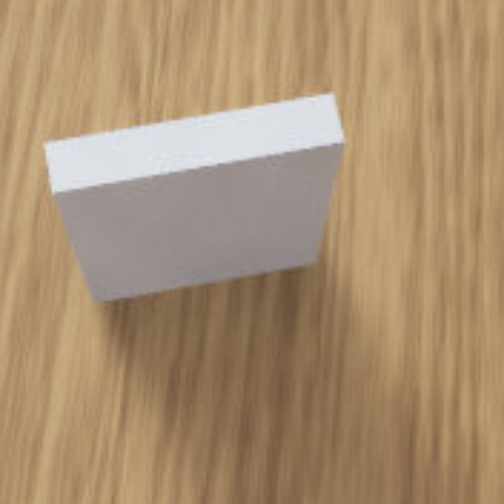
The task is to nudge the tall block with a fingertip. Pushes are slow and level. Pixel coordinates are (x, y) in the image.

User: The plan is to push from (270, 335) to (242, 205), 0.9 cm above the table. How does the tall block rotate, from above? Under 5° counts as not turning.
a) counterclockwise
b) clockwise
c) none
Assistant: a
